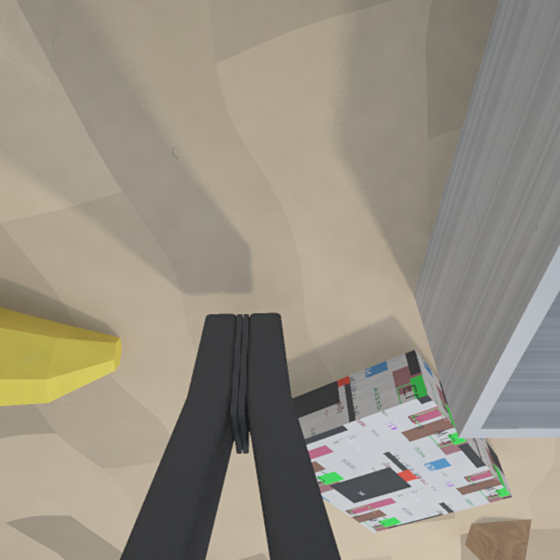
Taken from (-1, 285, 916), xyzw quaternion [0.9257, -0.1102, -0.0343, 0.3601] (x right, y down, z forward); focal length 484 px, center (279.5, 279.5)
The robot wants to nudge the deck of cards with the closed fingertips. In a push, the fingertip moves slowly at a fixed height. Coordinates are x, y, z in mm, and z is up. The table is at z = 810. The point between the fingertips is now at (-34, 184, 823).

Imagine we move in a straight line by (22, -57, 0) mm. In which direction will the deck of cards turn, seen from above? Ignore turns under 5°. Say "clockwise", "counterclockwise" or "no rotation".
no rotation

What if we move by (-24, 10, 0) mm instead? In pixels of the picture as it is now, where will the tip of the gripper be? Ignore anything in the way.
(153, 327)
